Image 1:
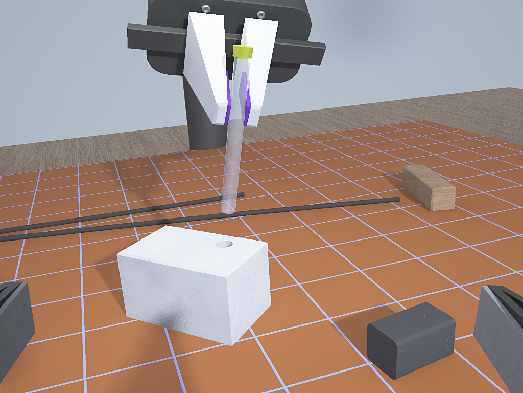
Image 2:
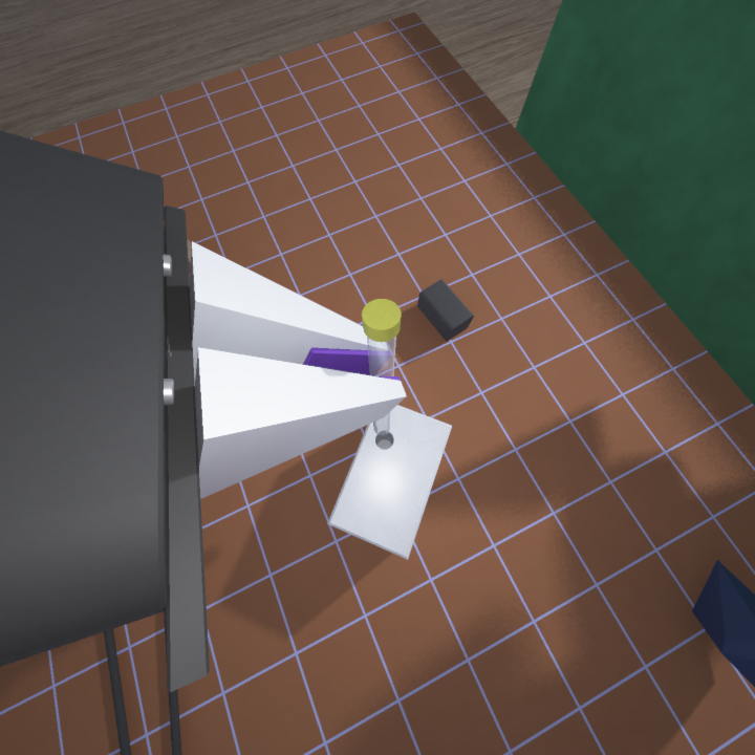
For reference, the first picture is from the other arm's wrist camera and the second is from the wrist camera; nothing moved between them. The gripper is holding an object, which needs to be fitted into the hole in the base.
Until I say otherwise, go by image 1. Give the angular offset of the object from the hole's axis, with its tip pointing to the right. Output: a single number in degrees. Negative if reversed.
-9
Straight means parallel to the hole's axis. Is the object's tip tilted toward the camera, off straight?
No.
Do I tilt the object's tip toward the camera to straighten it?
Yes.
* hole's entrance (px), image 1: [223, 243]
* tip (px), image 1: [227, 211]
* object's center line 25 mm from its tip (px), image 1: [231, 171]
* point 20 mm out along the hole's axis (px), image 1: [221, 213]
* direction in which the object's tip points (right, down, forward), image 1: [-0.11, 0.93, 0.35]
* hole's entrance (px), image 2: [384, 440]
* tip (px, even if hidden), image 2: [381, 428]
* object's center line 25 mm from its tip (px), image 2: [381, 411]
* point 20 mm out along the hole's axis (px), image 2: [384, 435]
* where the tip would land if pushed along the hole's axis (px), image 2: [382, 433]
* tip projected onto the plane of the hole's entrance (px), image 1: [230, 242]
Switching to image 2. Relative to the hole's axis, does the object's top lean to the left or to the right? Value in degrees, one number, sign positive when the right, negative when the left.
1
